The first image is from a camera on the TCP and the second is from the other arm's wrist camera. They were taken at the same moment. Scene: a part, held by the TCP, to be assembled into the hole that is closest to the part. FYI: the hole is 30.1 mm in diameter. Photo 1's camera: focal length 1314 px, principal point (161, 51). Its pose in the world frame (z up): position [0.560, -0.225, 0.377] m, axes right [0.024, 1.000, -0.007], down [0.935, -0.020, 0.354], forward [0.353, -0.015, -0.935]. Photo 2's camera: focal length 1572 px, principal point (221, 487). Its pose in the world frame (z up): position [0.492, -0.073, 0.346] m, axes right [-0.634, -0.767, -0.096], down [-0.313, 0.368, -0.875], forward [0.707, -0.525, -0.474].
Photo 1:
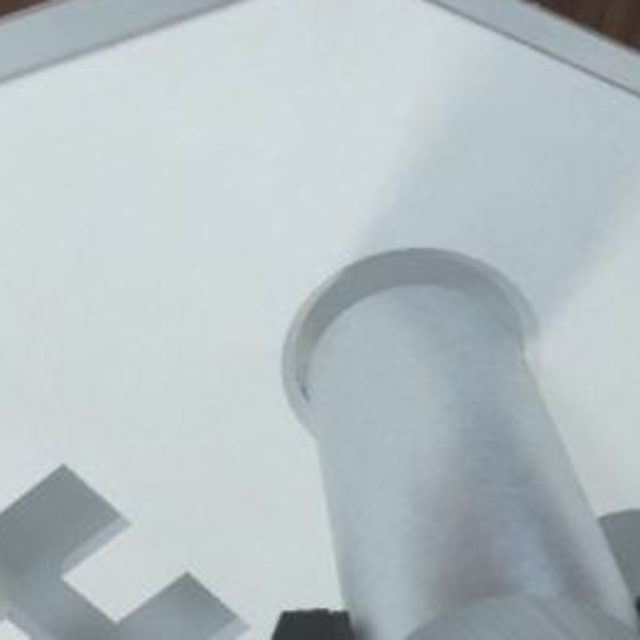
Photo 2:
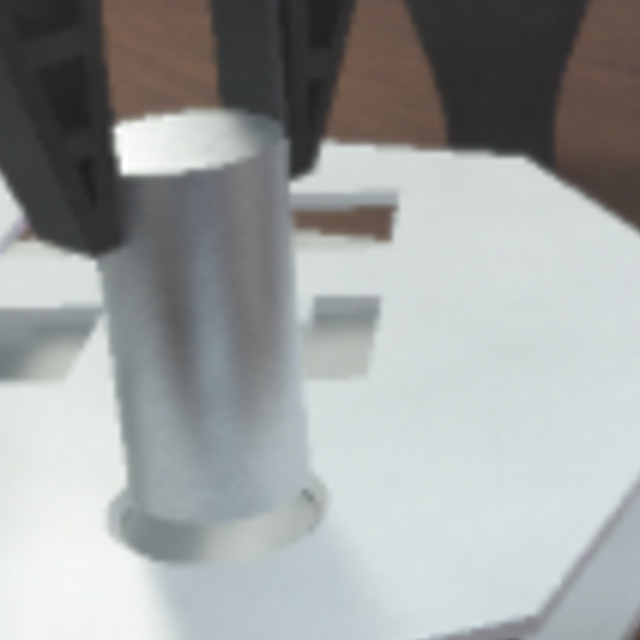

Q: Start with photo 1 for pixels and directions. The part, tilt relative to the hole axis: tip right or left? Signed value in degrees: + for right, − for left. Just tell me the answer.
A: 0
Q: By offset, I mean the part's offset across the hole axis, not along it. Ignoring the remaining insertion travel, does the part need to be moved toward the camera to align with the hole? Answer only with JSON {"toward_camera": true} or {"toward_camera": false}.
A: {"toward_camera": false}
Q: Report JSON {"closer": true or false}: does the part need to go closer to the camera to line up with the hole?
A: {"closer": false}
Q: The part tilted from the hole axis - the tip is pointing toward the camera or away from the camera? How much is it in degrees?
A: 0 degrees
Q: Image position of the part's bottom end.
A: (415, 379)
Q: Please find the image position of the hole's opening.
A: (411, 362)
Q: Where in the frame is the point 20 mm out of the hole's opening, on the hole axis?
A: (441, 462)
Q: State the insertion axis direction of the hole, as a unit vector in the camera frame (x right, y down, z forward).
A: [0.01, -0.35, 0.94]
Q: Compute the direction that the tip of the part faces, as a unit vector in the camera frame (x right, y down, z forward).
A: [0.01, -0.35, 0.94]
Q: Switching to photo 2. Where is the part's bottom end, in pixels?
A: (219, 477)
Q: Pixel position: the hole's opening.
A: (216, 506)
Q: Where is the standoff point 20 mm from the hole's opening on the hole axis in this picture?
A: (203, 385)
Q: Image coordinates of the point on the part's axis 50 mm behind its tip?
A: (183, 149)
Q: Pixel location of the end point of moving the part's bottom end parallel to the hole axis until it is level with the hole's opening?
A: (223, 507)
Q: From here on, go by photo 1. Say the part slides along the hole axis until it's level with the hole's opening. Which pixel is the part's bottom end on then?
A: (408, 356)
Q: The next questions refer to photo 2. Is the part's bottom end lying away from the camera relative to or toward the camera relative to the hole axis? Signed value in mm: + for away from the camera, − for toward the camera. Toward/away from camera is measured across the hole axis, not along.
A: -1
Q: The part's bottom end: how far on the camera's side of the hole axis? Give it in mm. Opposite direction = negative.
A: 1
